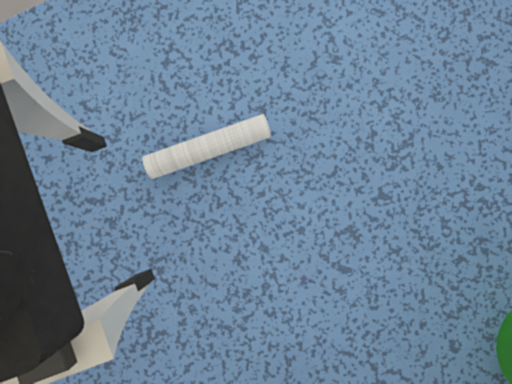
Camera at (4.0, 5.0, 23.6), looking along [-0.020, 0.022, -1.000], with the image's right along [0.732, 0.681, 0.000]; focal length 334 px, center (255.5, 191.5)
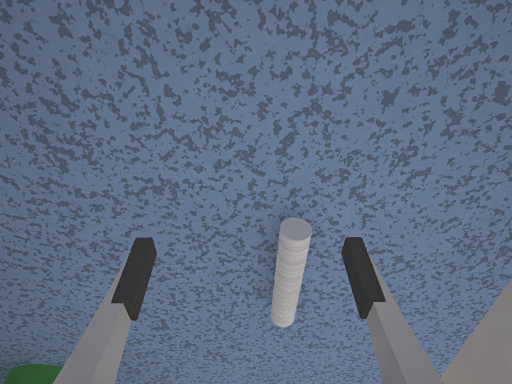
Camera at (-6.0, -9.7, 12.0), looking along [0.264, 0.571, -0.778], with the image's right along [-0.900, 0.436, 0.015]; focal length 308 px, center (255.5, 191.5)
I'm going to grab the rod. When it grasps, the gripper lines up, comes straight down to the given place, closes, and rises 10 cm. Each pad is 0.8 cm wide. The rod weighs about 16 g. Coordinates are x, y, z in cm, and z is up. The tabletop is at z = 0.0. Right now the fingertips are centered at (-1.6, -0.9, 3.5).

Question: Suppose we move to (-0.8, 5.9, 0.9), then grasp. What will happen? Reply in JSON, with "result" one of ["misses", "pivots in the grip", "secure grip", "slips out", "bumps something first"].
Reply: {"result": "secure grip"}

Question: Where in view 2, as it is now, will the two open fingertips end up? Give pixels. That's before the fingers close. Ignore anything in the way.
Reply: (225, 283) and (351, 282)

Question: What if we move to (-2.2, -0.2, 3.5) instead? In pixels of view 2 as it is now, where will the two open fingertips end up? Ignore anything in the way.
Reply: (177, 250) and (361, 250)

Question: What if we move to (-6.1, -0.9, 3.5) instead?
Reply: (253, 209) and (458, 209)

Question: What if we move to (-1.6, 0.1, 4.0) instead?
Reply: (166, 270) and (352, 269)

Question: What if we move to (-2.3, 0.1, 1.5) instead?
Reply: (191, 223) and (354, 223)

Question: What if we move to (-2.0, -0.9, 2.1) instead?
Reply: (170, 218) and (344, 218)

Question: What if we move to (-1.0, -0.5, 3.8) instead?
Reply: (148, 261) and (334, 261)
